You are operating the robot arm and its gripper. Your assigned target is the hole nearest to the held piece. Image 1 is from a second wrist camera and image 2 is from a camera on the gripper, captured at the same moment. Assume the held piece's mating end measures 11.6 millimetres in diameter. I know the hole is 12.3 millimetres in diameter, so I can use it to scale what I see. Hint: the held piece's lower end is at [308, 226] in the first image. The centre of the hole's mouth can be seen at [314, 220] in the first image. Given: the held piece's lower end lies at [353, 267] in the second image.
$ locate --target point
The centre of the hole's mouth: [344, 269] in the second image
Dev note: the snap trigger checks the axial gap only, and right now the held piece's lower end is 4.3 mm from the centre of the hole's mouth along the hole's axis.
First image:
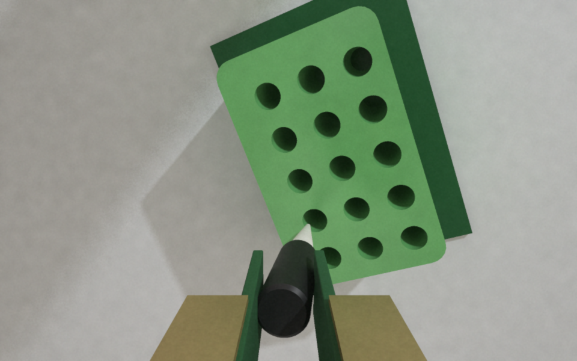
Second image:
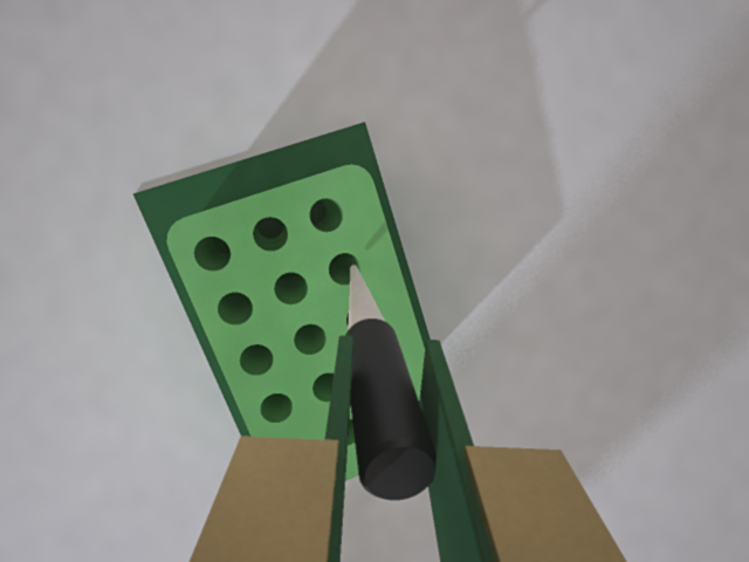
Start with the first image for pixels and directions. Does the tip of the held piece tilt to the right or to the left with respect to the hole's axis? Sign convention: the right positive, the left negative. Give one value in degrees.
-1
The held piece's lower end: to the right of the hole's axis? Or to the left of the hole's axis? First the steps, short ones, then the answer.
Tip at [308, 226], hole at [314, 220]
Gap along the axis ≈ 4.3 mm
Pushed straight in, it lands at [309, 222]
Its miss has a component of 4.4 px to the left
Scale that way ≈ 2.04 px/mm
Offset = 4.4 / 2.04 = 2.2 mm
Final answer: Left
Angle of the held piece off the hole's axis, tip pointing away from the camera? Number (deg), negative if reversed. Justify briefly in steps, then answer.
If it were straight, the held piece would be seen about 26° from end-on
It's seen about 13° from end-on
Its tail end leans 26 - 13 = 13° nearer to the camera, so its tip points further from the camera
Final answer: 13
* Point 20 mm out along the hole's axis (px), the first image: [308, 238]
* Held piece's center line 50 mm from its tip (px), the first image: [298, 256]
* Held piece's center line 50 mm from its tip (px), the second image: [369, 335]
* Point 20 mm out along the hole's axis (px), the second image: [354, 278]
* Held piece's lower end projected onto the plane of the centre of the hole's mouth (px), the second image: [351, 266]
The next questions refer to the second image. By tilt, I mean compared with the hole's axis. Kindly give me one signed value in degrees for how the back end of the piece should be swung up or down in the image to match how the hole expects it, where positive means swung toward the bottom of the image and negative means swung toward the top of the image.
-12°
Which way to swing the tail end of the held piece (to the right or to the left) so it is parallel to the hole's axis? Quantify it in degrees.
Right, 6°
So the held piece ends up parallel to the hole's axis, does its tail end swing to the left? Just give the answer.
No
